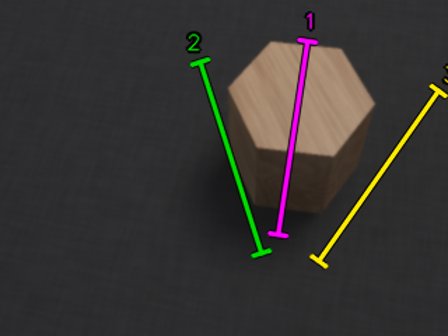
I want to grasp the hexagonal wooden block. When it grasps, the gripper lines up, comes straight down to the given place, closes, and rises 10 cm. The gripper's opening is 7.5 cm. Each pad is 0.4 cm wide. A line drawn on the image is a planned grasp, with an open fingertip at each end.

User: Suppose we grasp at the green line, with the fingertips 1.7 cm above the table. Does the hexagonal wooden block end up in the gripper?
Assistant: No
